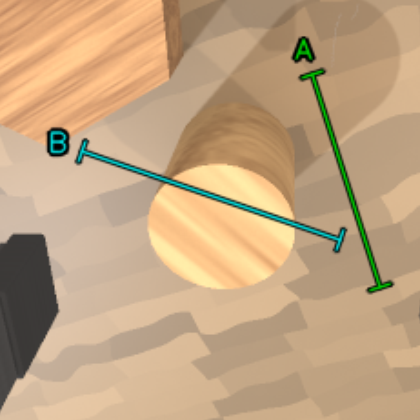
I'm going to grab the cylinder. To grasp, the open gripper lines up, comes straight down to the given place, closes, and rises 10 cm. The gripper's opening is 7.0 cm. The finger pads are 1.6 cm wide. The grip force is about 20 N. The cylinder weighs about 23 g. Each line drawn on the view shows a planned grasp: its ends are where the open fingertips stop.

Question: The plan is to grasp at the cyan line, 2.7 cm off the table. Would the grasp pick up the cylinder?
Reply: Yes
